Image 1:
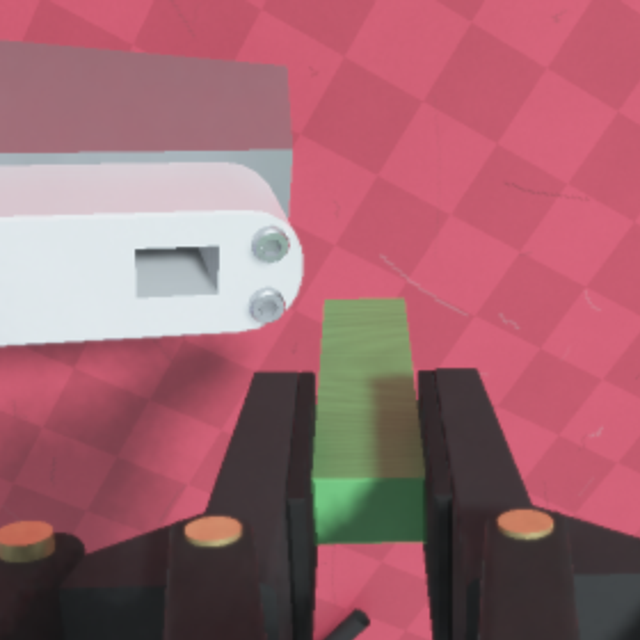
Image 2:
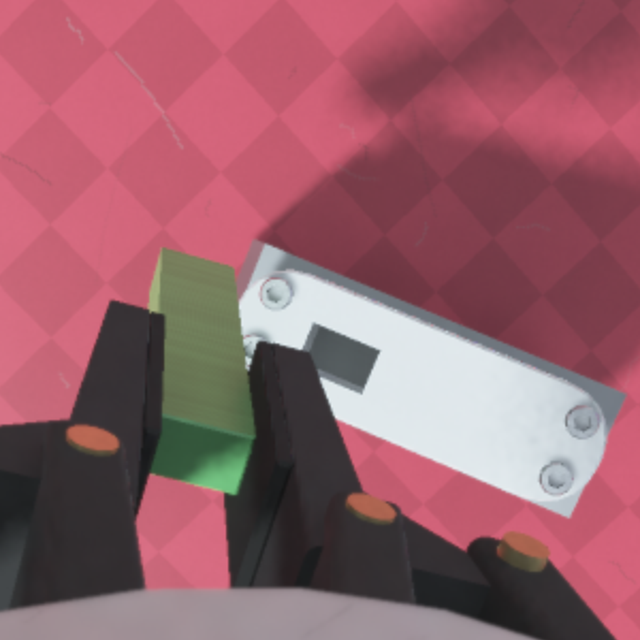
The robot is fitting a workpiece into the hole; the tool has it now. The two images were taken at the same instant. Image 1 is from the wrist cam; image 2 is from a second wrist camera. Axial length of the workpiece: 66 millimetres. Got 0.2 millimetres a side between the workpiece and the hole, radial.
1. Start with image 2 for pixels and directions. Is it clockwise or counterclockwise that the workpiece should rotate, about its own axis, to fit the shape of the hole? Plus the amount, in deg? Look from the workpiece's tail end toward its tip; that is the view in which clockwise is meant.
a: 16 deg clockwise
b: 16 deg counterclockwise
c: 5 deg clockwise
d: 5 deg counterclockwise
c
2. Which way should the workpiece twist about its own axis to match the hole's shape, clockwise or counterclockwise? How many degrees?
clockwise, 5 deg
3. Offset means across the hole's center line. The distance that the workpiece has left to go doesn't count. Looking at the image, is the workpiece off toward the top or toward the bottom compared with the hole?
It's off toward the top of the image.
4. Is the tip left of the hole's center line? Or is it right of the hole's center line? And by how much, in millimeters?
left, 22.1 mm
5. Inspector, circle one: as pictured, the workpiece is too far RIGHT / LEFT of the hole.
Left
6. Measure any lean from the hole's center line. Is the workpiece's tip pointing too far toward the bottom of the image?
No
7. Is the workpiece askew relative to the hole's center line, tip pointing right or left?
left
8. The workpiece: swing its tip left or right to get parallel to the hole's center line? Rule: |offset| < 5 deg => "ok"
right
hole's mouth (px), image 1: (177, 272)
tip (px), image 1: (365, 323)
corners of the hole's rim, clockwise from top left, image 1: (135, 248), (219, 245), (218, 294), (135, 298)
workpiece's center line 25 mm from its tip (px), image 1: (366, 380)
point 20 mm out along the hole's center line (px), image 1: (205, 344)
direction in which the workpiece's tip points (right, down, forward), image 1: [-0.06, -0.45, 0.89]
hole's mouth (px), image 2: (337, 358)
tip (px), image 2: (191, 278)
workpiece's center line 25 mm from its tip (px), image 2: (192, 331)
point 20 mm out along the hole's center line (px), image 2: (327, 362)
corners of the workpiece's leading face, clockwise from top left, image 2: (161, 246), (233, 266), (220, 310), (149, 291)
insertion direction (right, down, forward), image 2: [0.14, -0.14, 0.98]
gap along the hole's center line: 11.5 mm
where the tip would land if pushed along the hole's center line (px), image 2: (204, 280)
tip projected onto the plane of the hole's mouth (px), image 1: (343, 284)
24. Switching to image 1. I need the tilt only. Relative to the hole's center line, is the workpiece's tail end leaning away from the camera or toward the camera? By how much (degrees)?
toward, 19 deg
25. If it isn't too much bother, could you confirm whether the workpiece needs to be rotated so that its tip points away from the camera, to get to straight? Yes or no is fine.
No
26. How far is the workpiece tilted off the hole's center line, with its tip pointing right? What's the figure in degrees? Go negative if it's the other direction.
10
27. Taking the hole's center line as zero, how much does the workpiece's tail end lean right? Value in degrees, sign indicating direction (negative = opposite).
-10
